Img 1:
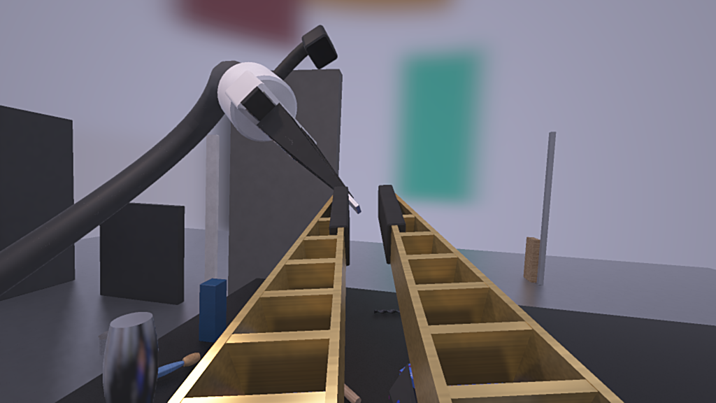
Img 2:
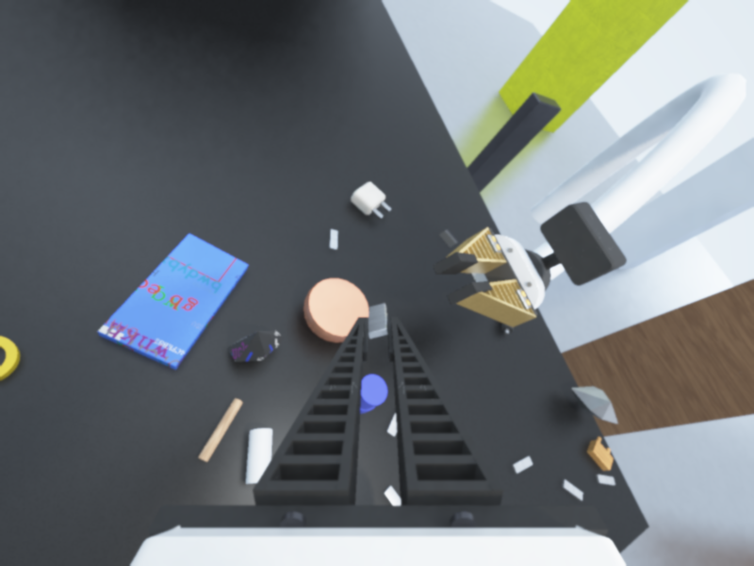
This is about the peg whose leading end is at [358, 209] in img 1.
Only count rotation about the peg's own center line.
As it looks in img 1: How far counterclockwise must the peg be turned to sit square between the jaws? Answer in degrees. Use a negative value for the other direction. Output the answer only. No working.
15
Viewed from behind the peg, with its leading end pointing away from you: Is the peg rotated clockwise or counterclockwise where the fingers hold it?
Counterclockwise
